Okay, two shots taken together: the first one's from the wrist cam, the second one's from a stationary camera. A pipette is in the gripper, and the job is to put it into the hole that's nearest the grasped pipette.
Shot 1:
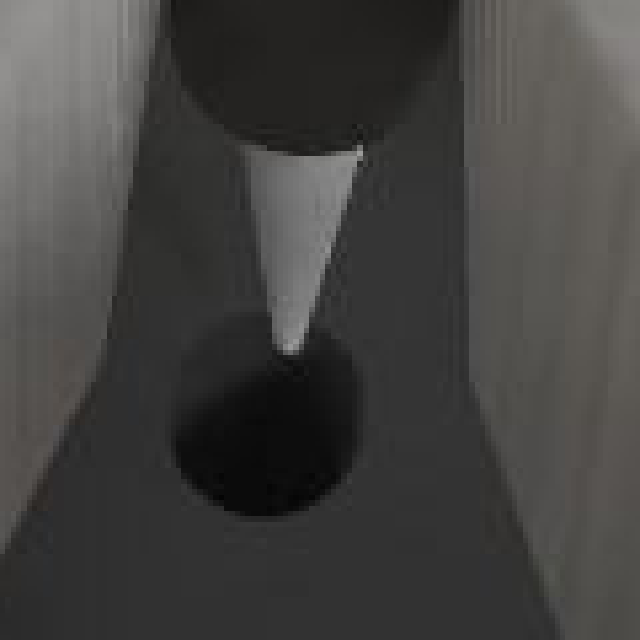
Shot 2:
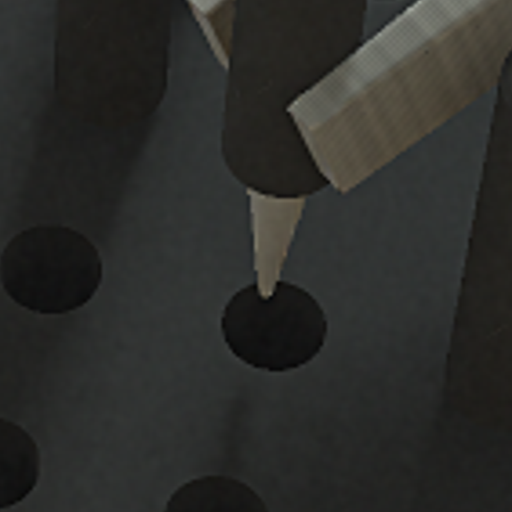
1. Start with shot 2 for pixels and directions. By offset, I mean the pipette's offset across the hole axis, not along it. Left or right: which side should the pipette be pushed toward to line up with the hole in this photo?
right
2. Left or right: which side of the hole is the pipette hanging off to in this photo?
left
